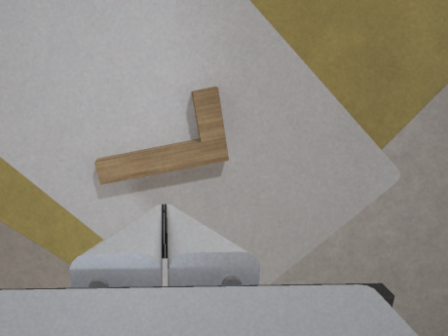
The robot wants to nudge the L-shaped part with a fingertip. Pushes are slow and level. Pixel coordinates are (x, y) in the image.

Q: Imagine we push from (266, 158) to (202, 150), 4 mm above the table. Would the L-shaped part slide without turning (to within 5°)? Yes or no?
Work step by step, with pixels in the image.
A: In the image, it goes mostly left.
The center of mass is at (173, 147).
The push's line passes through the center of mass.
Pushing left, through the center of mass, slides it with almost no turn.
Answer: Yes
